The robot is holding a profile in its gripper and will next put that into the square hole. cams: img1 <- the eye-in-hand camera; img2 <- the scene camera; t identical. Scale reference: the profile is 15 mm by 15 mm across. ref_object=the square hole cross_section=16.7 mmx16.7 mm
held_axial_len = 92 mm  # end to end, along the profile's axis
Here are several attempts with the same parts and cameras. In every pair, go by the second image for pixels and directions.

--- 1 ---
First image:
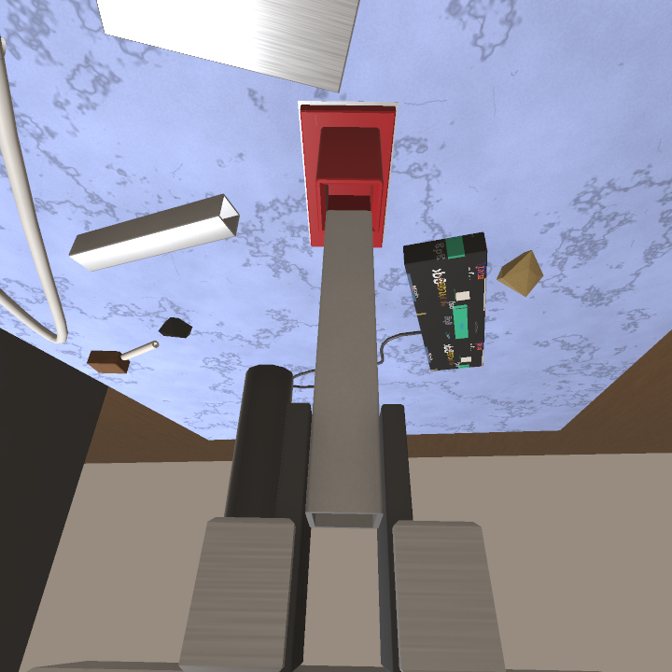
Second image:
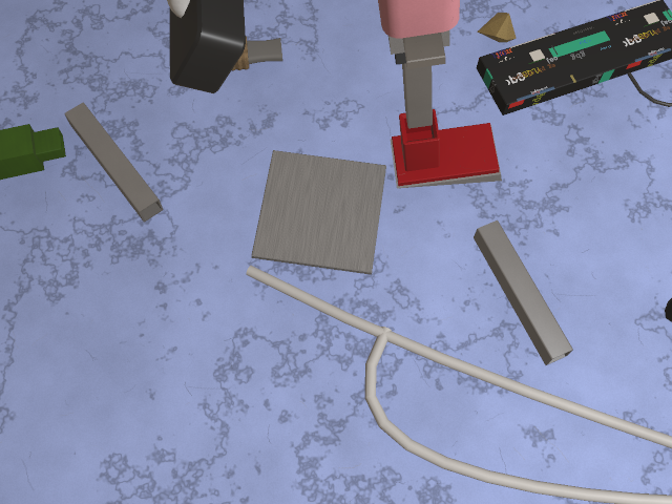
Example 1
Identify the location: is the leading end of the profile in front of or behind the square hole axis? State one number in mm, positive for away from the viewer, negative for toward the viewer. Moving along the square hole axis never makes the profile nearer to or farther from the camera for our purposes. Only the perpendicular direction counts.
0
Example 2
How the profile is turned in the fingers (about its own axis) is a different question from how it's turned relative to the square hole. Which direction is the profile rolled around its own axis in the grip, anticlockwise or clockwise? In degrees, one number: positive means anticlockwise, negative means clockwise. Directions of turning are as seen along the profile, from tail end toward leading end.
0.0

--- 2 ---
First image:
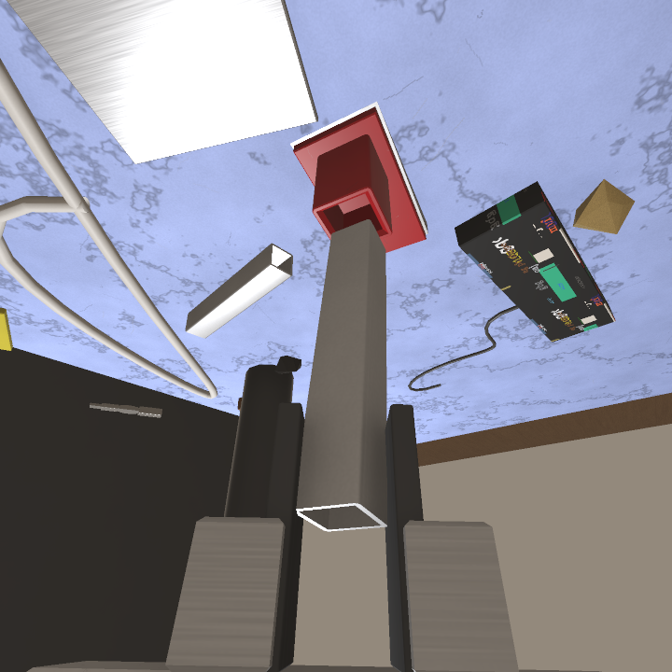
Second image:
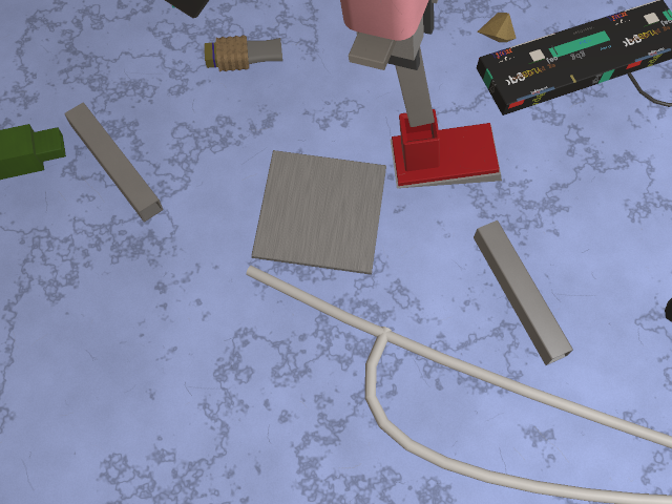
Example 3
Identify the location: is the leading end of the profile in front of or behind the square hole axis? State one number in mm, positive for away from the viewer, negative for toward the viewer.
+2
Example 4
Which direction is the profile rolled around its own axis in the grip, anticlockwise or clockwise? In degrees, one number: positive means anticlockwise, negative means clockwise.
+27.0
